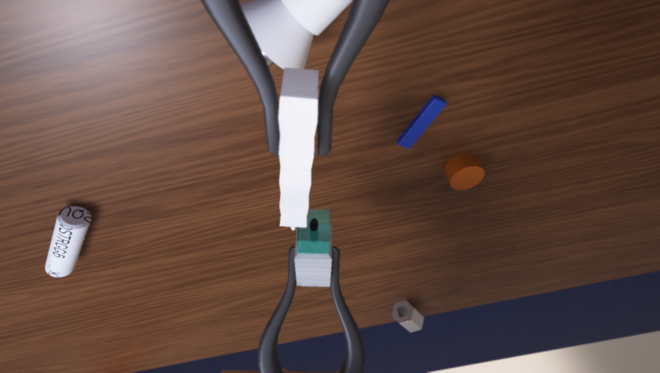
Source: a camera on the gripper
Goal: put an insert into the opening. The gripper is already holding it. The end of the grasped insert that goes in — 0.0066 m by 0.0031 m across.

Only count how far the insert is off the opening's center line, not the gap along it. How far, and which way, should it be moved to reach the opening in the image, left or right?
9.2 mm right
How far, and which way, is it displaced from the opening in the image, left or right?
9.2 mm left
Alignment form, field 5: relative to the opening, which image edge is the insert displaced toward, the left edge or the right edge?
Left edge
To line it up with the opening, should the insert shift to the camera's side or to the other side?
the other side
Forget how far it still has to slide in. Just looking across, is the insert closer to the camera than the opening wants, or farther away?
closer
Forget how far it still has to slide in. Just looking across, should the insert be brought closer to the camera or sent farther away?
farther away
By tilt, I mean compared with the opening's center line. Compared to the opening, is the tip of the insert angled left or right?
Left.
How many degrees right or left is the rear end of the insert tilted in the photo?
4° right.
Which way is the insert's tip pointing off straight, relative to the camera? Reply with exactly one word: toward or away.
away
